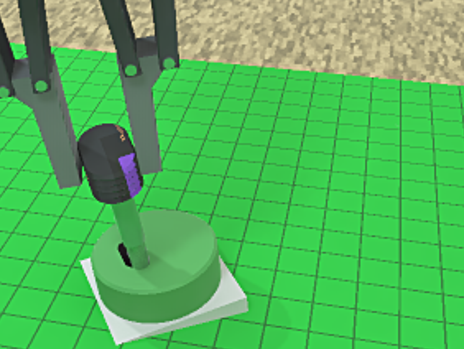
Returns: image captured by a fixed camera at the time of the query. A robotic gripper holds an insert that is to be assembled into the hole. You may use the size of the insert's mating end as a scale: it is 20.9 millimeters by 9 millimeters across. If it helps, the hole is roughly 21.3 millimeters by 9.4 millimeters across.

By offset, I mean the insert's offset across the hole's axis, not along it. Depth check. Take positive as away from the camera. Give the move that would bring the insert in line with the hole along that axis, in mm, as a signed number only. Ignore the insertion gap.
+5.7

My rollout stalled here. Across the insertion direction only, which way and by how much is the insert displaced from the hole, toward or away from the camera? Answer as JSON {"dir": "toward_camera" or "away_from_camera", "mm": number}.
{"dir": "toward_camera", "mm": 5.7}

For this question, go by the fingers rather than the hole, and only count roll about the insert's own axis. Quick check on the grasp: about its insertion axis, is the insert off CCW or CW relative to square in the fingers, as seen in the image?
CCW

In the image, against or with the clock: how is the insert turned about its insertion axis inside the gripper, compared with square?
against the clock

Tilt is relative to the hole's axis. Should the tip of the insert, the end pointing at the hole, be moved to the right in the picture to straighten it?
No

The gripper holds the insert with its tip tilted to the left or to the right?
The tip is tilted to the right.

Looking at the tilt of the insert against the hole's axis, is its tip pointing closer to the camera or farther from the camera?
farther

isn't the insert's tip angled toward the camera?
no

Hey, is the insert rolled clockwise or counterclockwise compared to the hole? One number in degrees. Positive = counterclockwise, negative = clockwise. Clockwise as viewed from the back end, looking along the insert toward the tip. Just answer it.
-5
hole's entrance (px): (130, 253)
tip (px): (138, 255)
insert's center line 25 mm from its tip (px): (126, 218)
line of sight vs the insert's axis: 45°
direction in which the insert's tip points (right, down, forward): [0.18, 0.72, 0.68]
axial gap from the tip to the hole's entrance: 2.6 mm
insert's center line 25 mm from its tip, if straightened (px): (129, 215)
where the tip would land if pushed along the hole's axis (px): (139, 259)
